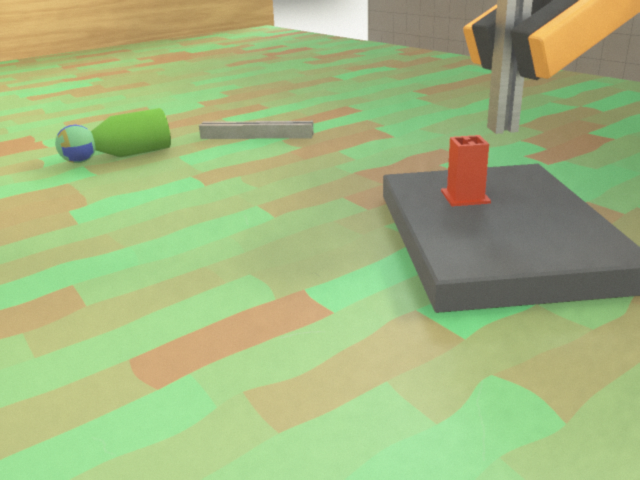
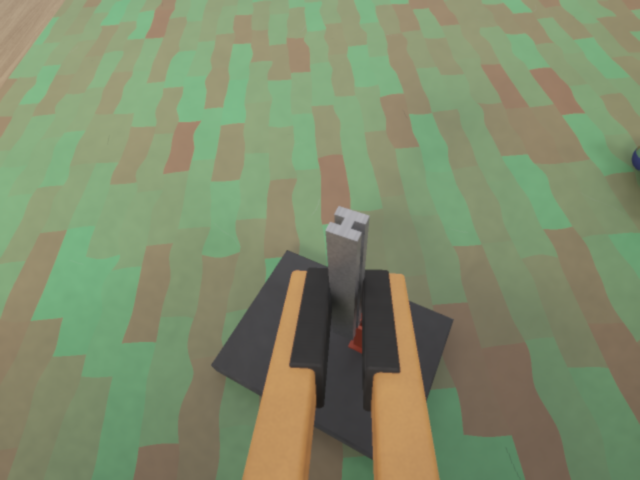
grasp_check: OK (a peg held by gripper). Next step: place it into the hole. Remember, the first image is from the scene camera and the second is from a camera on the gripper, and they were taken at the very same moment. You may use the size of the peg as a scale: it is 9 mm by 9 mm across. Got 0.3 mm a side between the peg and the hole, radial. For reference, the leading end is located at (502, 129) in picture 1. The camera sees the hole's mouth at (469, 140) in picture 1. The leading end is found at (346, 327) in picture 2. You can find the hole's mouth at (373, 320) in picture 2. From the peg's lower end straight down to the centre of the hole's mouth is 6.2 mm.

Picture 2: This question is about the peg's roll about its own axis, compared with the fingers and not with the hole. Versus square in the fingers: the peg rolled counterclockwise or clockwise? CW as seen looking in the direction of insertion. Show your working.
Across its leading end, its midline runs from (337, 323) to (356, 331)
Square in the fingers, that would run from (336, 326) to (357, 327)
So it's rolled about 21° clockwise
Final answer: clockwise

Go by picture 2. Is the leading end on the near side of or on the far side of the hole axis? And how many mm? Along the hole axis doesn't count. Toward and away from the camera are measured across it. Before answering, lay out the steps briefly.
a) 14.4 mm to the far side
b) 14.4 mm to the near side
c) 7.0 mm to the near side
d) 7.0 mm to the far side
Picture 2: leading end at (346, 327), hole at (373, 320)
Picture 1: leading end at (502, 129), hole at (469, 140)
Let g be the gap along the axis, d the offset away from picture 2's camera, and s the offset to the right in picture 2
s ≈ -11.1 mm
In picture 2 it looks -4.9 mm out along the axis: 0.39 g + 0.92 d + 0.08 s = -4.9
In picture 1 it looks 4.5 mm out along the axis: 0.95 g - 0.18 d + 0.24 s = 4.5
Solving: g = 6.2 mm, d = -7.0 mm
Final answer: c

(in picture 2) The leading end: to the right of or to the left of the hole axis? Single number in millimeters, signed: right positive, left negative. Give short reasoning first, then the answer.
Leading end at (346, 327), hole at (373, 320)
Gap along the axis ≈ 6.2 mm
Pushed straight in, it lands at (346, 332)
Its miss has a component of 25.2 px left
Scale that way ≈ 2.26 px/mm
Offset = 25.2 / 2.26 = 11.2 mm
Final answer: -11.2

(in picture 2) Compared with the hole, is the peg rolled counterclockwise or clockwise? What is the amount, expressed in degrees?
3° counterclockwise
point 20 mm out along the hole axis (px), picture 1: (472, 91)
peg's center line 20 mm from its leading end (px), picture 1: (507, 77)
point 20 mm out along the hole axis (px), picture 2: (376, 301)
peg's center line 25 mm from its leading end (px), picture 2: (347, 302)
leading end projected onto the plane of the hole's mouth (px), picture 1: (500, 144)
